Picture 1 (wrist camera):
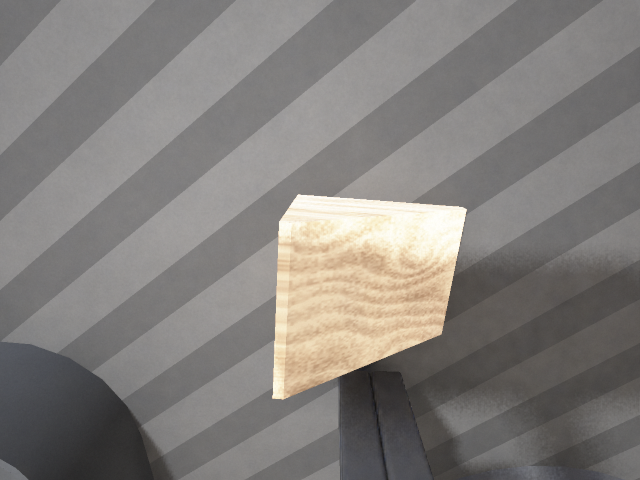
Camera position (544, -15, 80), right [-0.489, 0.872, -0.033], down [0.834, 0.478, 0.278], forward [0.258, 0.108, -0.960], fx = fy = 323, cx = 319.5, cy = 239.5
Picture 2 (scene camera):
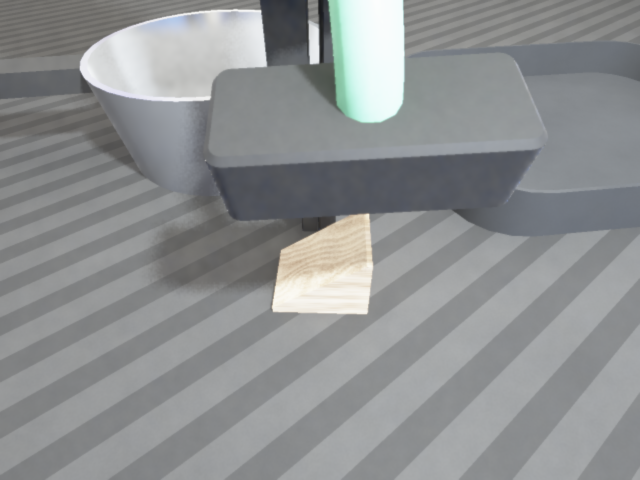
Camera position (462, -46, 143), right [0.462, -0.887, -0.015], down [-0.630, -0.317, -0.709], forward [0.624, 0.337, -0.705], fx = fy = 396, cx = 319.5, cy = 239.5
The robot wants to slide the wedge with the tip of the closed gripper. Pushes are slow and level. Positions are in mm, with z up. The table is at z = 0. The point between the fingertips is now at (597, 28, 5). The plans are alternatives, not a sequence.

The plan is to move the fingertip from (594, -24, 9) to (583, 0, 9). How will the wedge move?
It slides, and turns counterclockwise by about 15° (seen from above).

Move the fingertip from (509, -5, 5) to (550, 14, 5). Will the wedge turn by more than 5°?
Yes.

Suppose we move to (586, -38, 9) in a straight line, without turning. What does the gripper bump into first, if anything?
The wedge

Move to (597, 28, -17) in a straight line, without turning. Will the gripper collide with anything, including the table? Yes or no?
Yes
